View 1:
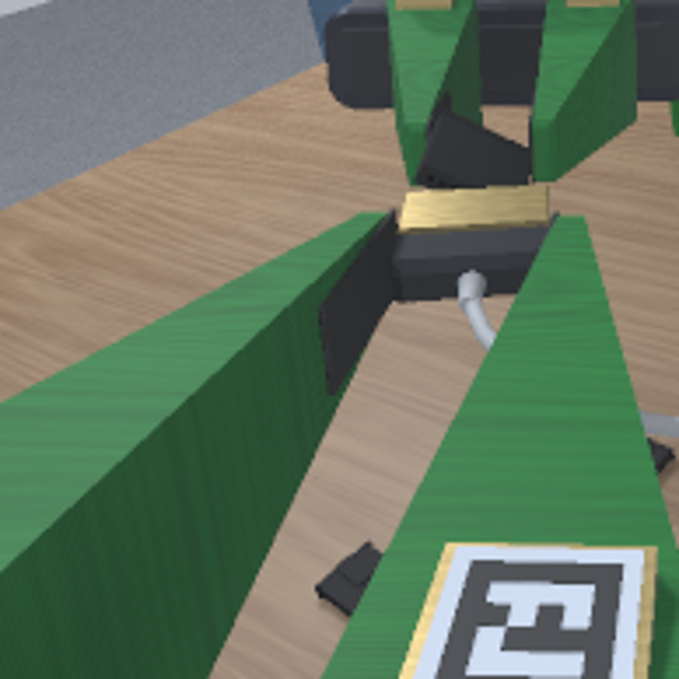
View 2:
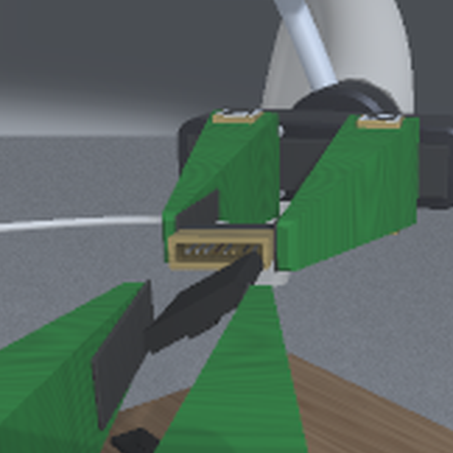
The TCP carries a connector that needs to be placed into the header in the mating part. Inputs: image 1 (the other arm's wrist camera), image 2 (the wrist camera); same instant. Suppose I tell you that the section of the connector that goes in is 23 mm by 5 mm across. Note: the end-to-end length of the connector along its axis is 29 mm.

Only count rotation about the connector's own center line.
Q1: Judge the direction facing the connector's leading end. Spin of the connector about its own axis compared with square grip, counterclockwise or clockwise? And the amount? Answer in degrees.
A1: Clockwise, 31°
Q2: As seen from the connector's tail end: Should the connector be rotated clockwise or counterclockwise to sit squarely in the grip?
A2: Clockwise
